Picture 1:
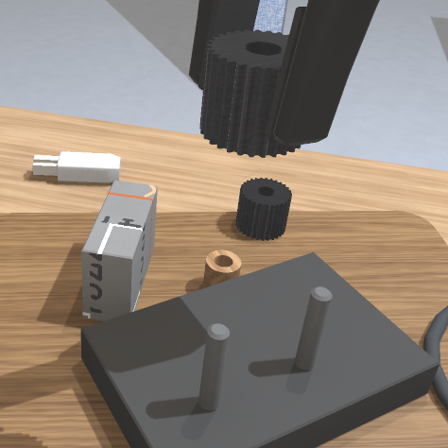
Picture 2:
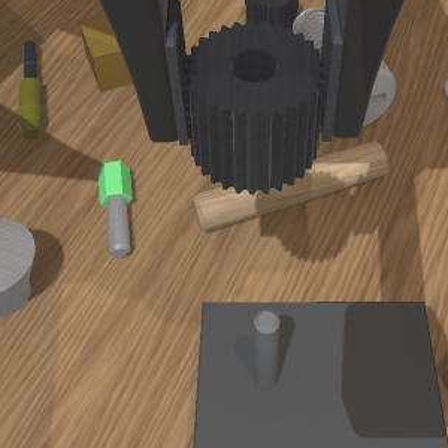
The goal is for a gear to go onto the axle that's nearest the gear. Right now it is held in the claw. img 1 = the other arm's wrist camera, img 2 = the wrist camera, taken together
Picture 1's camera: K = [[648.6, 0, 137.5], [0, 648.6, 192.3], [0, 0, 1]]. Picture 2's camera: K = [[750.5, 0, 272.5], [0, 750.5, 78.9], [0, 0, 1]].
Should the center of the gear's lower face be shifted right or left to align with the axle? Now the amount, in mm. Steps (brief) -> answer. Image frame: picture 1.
Bottom at (251, 131), axle at (218, 329)
Gap along the axis ≈ 74.4 mm
Pushed straight on, it lands at (222, 334)
Its miss has a component of 4.5 px right
Scale that way ≈ 3.11 px/mm
Offset = 4.5 / 3.11 = 1.4 mm
Answer: 1.4 mm left
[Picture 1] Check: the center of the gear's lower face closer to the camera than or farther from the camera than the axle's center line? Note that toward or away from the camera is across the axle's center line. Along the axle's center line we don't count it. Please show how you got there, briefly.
Picture 1: bottom at (251, 131), axle at (218, 329)
Picture 2: bottom at (254, 143), axle at (266, 319)
Let g be the gap along the axis, d the offset away from picture 1's camera, and s the offset to the right in picture 1
s ≈ 1.4 mm
In picture 1 it looks 51.3 mm out along the axis: 0.71 g + 0.7 d = 51.3
In picture 2 it looks 35.7 mm out along the axis: 0.48 g - 0.54 d - 0.69 s = 35.7
Solving: g = 74.2 mm, d = -2.0 mm
Answer: Closer
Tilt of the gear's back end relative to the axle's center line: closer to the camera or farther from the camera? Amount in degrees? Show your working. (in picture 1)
Bottom at (251, 131)
20 mm back along its center line: (262, 59)
If it were straight, that would be at (262, 59)
The difference has a component of 0.4 px farther from the camera
At about 1.52 px/mm, that's 0.4 / 1.52 = 0.3 mm
Its back end leans asin(0.3 / 20) = 1° that way, so its bottom points closer to the camera
Answer: 1° farther
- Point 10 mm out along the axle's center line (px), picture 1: (222, 306)
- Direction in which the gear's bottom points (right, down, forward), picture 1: [-0.03, 0.84, 0.54]
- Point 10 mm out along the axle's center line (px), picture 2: (266, 301)
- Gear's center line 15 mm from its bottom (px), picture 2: (254, 94)
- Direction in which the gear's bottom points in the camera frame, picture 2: [-0.02, 0.72, 0.70]
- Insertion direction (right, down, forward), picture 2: [-0.01, 0.72, 0.69]
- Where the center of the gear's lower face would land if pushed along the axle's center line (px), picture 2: (257, 318)
